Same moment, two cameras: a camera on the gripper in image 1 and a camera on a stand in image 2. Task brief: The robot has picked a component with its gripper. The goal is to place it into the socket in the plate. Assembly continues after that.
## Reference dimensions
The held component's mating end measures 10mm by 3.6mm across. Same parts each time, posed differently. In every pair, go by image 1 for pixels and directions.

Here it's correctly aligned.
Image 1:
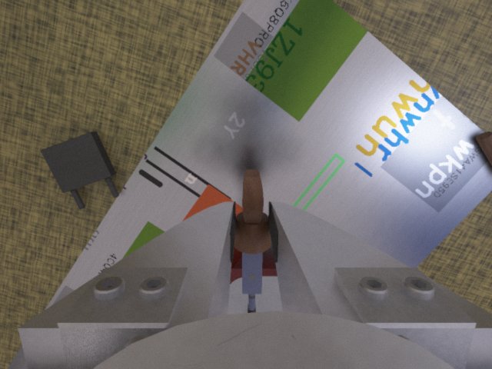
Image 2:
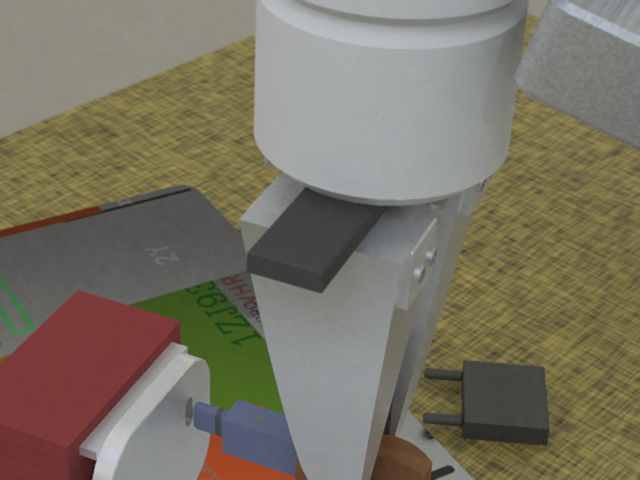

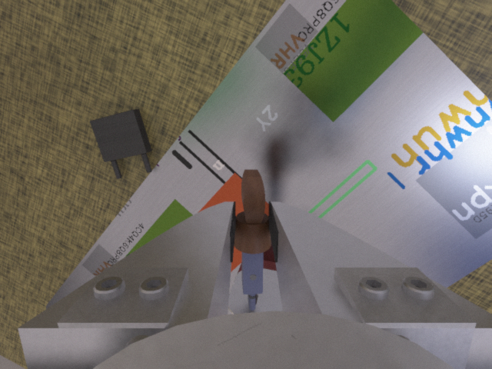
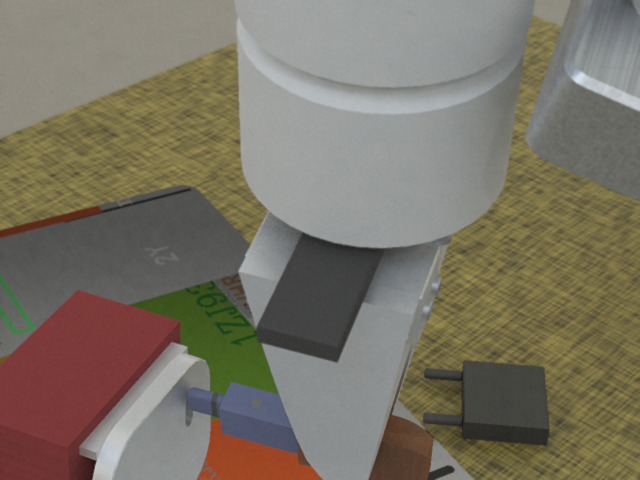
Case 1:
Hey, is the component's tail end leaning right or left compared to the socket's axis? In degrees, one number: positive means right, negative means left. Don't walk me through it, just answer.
-6

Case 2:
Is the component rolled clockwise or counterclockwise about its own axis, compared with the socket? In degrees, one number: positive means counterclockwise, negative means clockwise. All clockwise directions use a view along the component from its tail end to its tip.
15

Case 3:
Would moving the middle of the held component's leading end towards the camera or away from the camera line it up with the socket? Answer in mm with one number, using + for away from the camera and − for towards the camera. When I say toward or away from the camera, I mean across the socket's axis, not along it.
5.8
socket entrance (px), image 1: [253, 299]
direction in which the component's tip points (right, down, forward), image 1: [0.00, 0.97, 0.26]

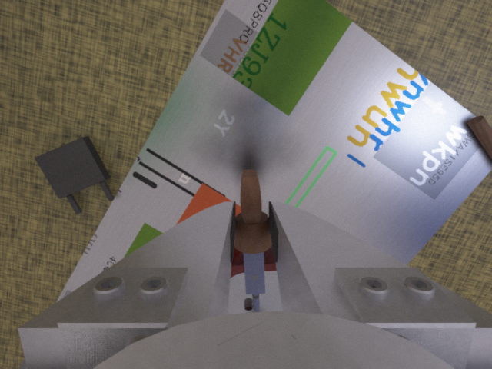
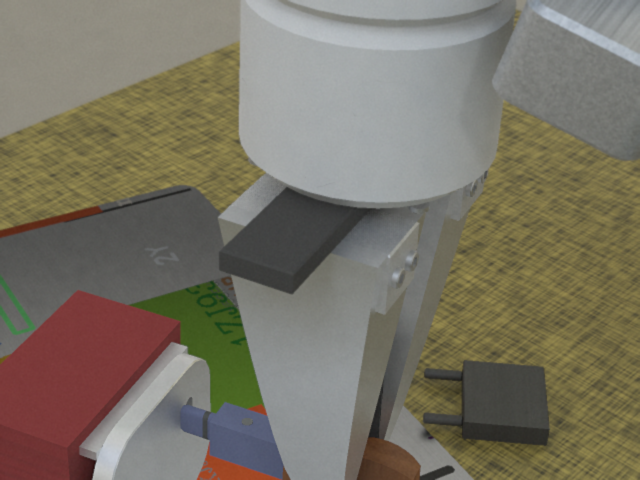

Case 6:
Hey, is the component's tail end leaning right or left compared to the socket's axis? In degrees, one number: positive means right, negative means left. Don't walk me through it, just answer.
0

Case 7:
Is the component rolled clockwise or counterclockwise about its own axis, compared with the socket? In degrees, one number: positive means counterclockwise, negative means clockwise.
0

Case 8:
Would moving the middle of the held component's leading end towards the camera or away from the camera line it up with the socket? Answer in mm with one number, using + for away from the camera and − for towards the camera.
1.4
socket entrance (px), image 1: [248, 303]
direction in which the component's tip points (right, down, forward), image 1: [0.05, 0.96, 0.26]

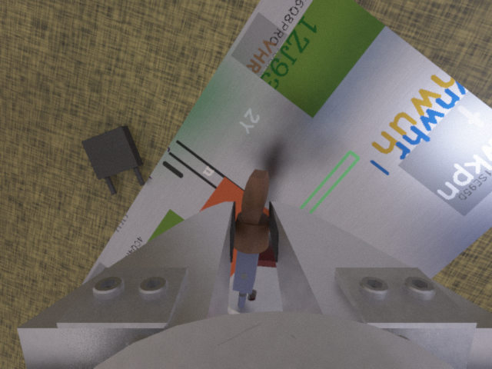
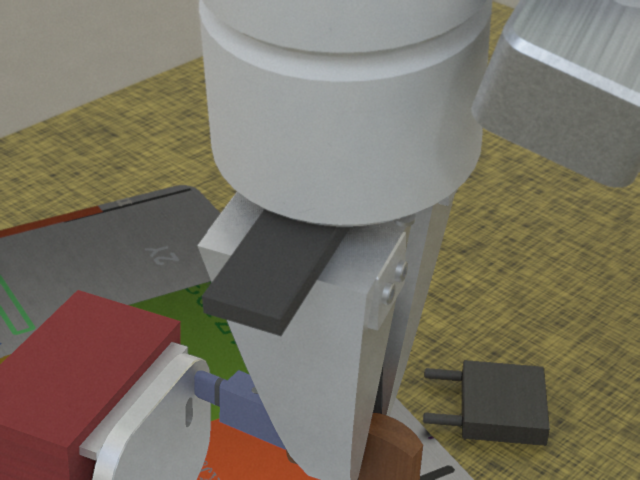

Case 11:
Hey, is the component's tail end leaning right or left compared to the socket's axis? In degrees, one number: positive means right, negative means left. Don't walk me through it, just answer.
7

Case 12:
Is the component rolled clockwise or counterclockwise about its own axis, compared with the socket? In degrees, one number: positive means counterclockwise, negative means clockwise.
-1

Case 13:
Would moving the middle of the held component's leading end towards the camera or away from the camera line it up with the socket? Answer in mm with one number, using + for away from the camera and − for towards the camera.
7.5
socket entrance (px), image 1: [252, 295]
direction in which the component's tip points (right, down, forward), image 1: [-0.12, 0.95, 0.29]
